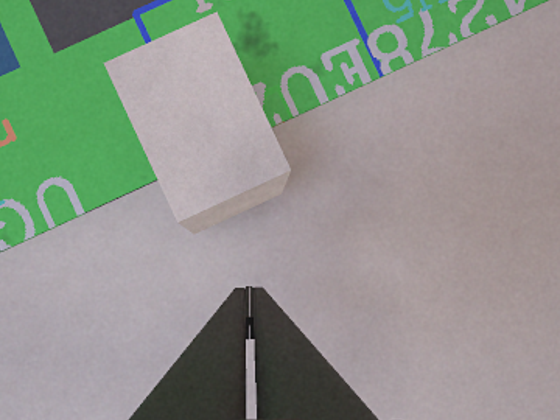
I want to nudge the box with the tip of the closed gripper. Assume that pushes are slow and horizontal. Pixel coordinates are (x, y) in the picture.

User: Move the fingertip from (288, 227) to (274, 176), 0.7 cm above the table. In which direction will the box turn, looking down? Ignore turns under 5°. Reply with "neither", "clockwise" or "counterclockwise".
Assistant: counterclockwise
